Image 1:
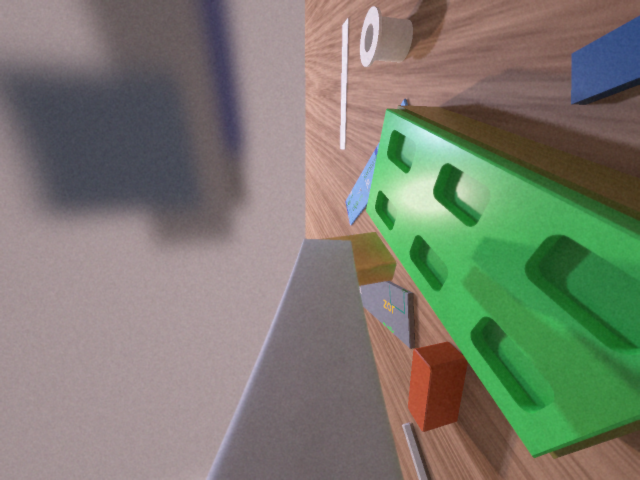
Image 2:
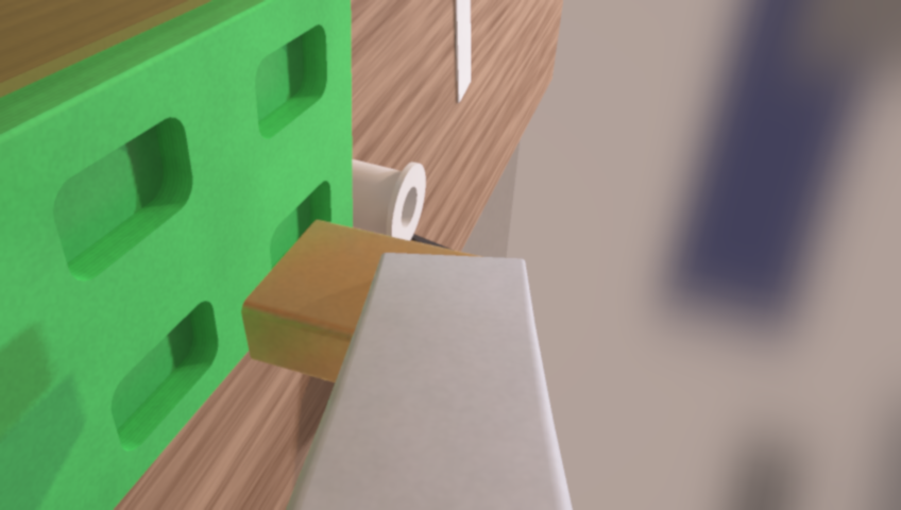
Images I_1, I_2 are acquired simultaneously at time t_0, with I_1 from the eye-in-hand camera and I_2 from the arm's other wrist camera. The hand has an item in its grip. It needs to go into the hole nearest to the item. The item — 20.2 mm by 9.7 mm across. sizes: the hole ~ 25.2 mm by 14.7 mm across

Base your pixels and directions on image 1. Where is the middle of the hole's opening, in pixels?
(426, 262)
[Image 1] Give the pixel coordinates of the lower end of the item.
(382, 254)
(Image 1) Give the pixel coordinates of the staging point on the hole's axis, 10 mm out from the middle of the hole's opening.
(406, 264)
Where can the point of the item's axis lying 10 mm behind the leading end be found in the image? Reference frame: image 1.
(358, 258)
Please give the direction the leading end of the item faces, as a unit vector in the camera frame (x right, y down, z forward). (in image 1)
[0.97, -0.13, 0.20]
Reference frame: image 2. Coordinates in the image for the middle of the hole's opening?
(131, 195)
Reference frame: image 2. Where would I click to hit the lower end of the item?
(287, 286)
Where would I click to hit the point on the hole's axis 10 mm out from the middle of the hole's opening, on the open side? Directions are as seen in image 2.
(196, 213)
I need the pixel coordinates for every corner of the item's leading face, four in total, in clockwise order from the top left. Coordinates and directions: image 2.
(319, 215), (325, 271), (251, 364), (239, 305)
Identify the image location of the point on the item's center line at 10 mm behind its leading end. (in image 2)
(356, 303)
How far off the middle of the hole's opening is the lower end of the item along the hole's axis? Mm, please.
22.8 mm
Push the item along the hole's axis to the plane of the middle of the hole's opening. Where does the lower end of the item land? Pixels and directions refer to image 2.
(141, 243)
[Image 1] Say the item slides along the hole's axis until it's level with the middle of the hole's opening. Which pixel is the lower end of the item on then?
(433, 248)
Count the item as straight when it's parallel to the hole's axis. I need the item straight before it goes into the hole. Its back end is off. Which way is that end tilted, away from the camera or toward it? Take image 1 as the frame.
Away from the camera.
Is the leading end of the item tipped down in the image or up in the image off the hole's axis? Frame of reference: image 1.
Up
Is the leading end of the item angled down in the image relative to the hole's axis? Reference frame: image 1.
No
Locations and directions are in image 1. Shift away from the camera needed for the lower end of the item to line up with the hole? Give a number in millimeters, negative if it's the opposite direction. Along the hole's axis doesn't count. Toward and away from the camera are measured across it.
5.8
